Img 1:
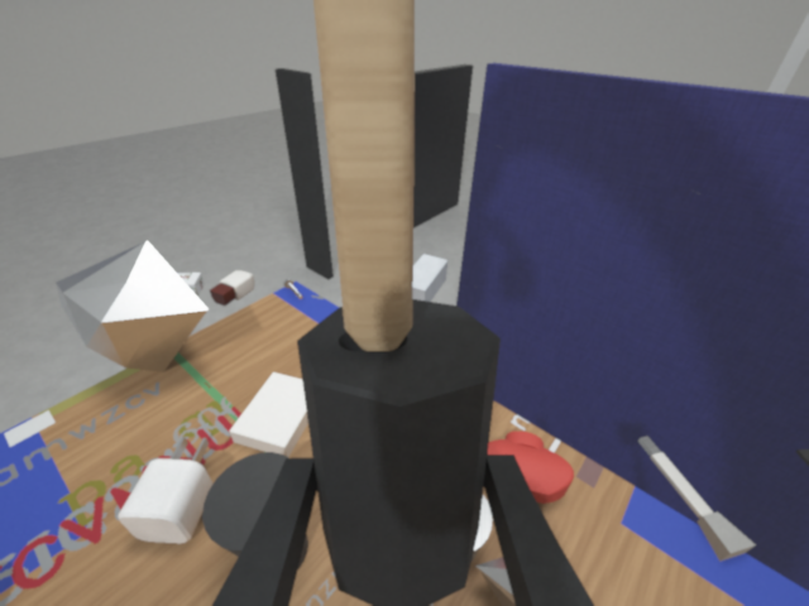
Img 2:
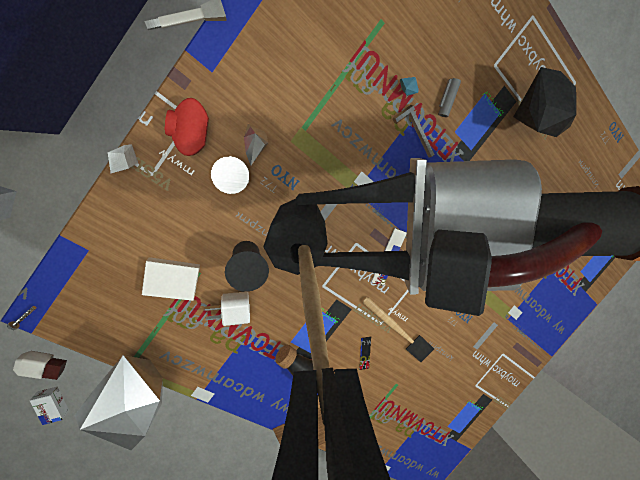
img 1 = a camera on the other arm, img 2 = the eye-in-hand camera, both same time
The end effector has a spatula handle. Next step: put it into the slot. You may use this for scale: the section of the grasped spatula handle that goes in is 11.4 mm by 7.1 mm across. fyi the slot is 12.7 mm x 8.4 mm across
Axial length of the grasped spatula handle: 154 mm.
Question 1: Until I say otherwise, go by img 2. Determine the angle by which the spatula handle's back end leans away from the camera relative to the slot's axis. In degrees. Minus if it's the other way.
-0.7

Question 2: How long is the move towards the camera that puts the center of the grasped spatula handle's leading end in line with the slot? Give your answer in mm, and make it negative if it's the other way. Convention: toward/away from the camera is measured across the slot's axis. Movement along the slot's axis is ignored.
-2.0

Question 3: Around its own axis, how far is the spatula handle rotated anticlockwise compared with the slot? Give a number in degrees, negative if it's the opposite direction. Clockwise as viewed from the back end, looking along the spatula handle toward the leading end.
0.0
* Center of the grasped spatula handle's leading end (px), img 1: (379, 343)
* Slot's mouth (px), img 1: (373, 339)
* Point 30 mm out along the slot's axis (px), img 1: (365, 166)
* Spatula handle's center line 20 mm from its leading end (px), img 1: (374, 232)
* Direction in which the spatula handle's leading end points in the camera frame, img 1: [0.00, 0.87, 0.49]
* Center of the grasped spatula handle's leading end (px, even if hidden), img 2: (304, 251)
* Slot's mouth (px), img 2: (297, 253)
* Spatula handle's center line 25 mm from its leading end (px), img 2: (306, 268)
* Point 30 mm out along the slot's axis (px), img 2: (294, 274)
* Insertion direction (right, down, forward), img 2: [-0.02, -0.31, 0.95]
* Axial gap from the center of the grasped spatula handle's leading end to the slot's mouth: 1.3 mm
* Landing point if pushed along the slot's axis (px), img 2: (304, 251)
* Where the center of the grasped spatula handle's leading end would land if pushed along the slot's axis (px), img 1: (379, 350)

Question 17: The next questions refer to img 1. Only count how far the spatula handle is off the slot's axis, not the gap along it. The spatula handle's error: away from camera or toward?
Toward the camera.

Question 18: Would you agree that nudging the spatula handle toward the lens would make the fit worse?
Yes
